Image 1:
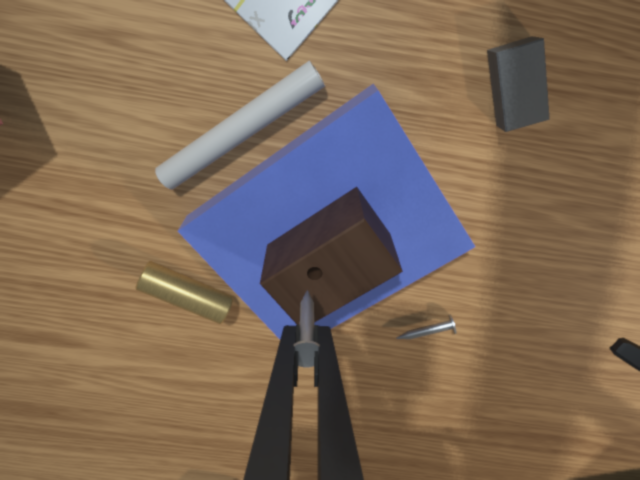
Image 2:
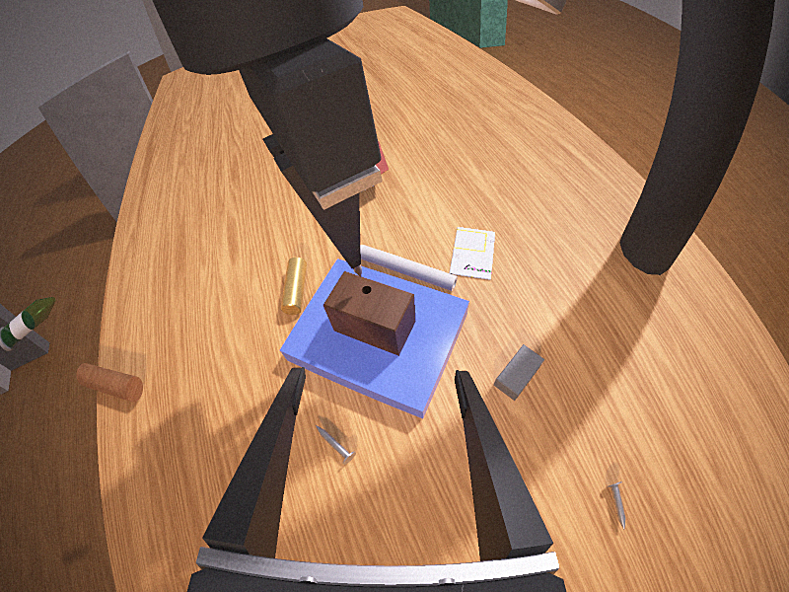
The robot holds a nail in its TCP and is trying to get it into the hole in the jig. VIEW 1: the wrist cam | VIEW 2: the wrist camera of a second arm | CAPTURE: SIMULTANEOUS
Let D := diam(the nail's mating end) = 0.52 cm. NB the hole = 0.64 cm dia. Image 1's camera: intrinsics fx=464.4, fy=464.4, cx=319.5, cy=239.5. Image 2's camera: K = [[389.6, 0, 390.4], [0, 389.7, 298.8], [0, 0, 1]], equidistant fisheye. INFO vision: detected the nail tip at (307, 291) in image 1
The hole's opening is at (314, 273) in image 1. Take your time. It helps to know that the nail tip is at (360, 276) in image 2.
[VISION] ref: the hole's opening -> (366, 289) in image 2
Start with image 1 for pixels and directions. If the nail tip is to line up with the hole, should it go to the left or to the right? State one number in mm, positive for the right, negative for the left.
3
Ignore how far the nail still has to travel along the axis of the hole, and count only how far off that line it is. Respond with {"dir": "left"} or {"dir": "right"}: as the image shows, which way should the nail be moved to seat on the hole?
{"dir": "right"}
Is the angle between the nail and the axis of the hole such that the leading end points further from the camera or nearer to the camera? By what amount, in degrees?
5° nearer
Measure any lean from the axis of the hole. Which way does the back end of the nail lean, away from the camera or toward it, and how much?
Away from the camera, 5 degrees.
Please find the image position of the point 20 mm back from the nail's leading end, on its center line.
(306, 327)
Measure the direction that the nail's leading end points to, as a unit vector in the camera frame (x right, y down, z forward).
[-0.01, -0.54, 0.84]
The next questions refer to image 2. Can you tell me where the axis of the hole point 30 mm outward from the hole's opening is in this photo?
(359, 261)
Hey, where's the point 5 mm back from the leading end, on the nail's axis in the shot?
(359, 272)
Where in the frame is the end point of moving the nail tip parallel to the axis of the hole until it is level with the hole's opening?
(363, 287)
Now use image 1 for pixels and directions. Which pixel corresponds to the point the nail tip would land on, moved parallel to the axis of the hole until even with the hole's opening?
(307, 274)
